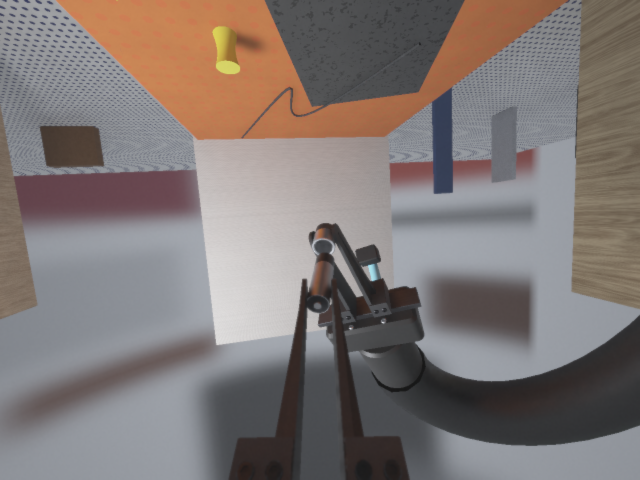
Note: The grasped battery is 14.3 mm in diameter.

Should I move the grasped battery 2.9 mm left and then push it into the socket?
No. Tilt the grasped battery's rear end 9° to the far side, pivoting on its tip. Then make that move, and slide it straight in.

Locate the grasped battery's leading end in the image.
(325, 260)

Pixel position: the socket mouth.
(323, 247)

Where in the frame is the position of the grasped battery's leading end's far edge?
(324, 268)

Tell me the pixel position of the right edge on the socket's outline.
(332, 249)

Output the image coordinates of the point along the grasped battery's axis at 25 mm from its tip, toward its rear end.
(322, 279)

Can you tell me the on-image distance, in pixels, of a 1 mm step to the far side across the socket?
1.0

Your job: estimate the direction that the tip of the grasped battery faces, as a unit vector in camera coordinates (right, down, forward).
[0.11, -0.45, 0.89]

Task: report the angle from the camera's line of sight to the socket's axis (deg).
38

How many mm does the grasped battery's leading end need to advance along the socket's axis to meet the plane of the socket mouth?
15.4 mm

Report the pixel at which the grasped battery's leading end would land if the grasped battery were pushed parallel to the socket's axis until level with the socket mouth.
(327, 248)
